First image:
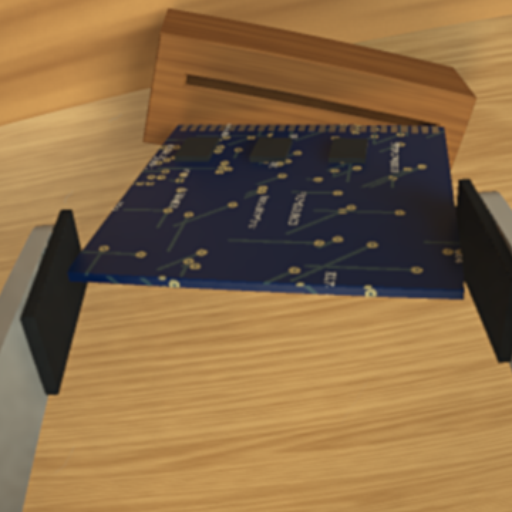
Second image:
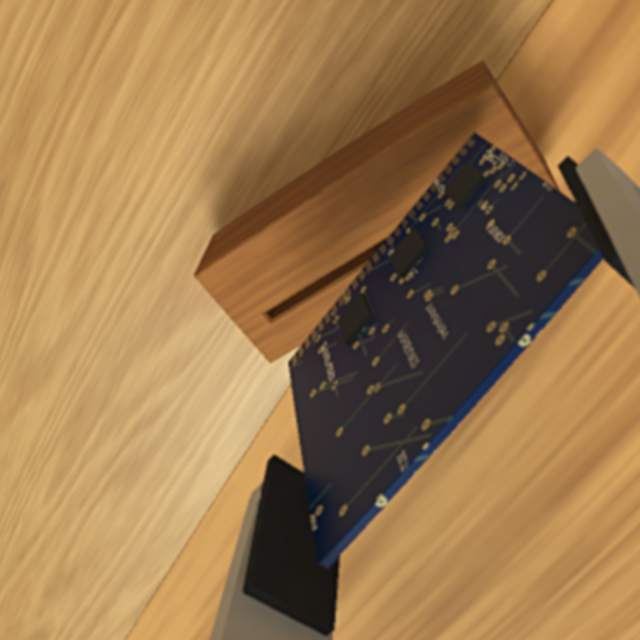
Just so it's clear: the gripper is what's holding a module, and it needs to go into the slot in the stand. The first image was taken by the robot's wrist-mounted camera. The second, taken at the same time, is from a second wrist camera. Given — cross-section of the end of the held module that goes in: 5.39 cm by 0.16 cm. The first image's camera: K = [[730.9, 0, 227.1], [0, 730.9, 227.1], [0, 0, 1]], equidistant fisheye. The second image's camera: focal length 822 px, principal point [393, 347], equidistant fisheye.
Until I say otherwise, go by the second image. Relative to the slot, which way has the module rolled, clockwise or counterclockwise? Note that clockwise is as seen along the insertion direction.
Counterclockwise
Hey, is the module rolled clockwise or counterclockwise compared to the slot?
Counterclockwise
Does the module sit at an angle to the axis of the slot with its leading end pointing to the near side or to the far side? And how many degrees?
Far side, 7 deg
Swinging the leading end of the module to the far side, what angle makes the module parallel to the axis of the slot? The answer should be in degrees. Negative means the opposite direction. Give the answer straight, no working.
-7
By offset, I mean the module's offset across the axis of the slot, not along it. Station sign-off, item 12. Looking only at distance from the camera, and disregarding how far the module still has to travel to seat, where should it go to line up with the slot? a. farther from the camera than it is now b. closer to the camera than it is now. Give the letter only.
a
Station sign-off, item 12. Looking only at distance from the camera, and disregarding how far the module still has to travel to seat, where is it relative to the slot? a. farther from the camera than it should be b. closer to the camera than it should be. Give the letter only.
b
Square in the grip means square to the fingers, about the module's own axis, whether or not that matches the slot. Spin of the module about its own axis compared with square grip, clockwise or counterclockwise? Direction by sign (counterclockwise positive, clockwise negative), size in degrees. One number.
0
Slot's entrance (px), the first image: [315, 104]
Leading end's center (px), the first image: [308, 127]
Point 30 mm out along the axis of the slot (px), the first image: [332, 172]
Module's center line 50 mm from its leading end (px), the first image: [265, 256]
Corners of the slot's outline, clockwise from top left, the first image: [188, 76], [436, 125], [433, 133], [186, 85]
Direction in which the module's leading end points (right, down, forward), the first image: [0.22, -0.48, 0.85]
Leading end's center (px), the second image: [381, 251]
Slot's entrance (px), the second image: [381, 247]
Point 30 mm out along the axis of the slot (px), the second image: [377, 330]
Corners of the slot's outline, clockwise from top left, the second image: [266, 312], [501, 170], [507, 179], [272, 320]
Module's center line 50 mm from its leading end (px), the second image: [447, 381]
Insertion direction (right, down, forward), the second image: [0.01, -0.53, 0.85]
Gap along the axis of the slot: 7 mm
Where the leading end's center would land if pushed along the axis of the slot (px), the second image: [381, 234]
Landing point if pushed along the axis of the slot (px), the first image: [305, 112]
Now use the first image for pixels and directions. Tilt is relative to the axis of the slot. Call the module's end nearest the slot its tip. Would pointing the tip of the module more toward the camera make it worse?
No
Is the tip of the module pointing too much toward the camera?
No
